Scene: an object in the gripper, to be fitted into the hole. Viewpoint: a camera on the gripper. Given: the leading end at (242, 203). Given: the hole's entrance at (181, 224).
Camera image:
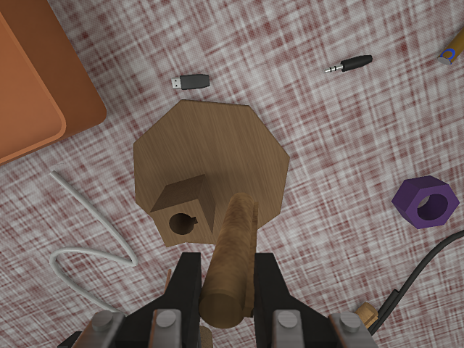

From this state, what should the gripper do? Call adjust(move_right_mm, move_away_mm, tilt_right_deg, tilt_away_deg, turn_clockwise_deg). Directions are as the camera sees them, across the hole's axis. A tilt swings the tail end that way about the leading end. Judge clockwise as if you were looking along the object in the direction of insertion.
adjust(-37.8, 24.2, 8, 2, -18)

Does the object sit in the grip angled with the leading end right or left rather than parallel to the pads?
Right

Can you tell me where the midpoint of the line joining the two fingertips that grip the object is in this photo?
(227, 278)

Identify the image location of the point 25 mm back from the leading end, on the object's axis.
(238, 221)

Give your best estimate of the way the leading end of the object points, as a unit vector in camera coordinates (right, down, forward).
[0.12, -0.29, 0.95]

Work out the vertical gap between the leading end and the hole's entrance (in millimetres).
5.1 mm

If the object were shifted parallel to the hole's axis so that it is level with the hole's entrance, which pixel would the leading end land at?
(241, 199)

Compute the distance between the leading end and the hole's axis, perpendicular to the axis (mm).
44.9 mm
